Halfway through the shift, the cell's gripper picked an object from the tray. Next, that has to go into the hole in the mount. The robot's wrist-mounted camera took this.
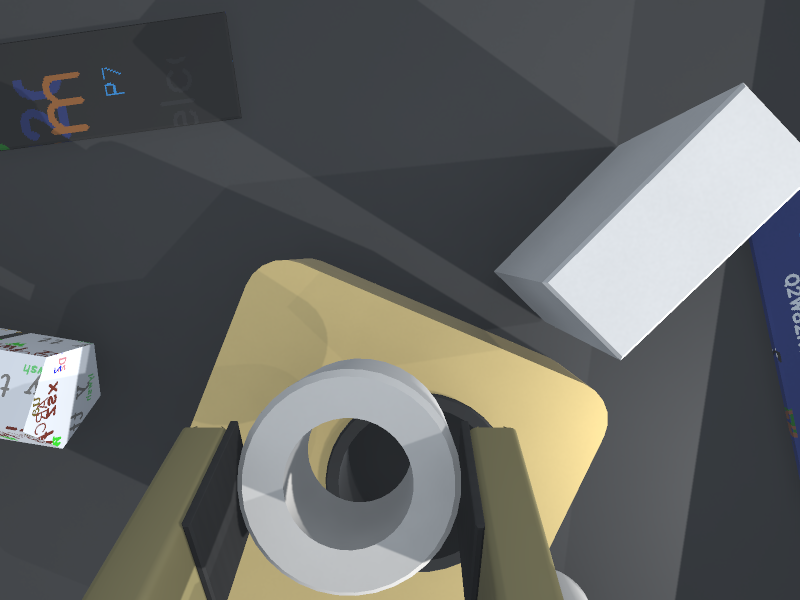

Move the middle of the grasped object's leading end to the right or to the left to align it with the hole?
right
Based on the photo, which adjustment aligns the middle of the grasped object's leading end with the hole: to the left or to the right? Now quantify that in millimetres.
right, 13 mm
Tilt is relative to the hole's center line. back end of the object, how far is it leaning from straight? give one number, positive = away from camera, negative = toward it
-7.6°
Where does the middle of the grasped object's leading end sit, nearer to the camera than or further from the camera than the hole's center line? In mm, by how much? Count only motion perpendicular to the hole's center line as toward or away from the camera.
nearer, 13 mm
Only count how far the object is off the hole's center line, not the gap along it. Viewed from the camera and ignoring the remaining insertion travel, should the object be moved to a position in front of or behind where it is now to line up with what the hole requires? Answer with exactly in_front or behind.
behind
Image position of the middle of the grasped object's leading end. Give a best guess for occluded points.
(359, 449)
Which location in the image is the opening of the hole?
(418, 485)
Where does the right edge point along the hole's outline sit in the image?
(499, 491)
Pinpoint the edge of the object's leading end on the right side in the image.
(450, 456)
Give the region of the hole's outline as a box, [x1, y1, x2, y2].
[338, 407, 499, 560]
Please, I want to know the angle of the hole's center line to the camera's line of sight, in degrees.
27.0°
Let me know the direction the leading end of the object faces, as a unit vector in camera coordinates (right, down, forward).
[0.01, 0.03, 1.00]
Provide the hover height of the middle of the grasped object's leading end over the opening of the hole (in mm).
12 mm
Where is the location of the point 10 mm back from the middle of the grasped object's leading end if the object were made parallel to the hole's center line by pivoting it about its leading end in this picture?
(354, 472)
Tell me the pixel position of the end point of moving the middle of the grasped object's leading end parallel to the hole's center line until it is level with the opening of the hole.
(365, 426)
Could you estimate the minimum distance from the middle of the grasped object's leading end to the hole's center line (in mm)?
18 mm
